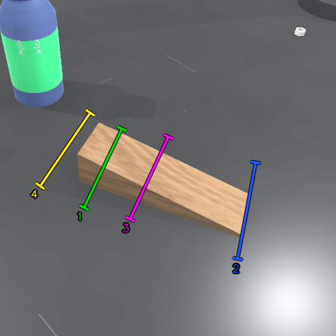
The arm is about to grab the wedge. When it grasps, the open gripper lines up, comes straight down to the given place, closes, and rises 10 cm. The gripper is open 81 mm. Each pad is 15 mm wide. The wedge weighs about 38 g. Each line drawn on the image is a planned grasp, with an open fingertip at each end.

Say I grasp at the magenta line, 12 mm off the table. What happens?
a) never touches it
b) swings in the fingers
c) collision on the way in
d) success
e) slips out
d
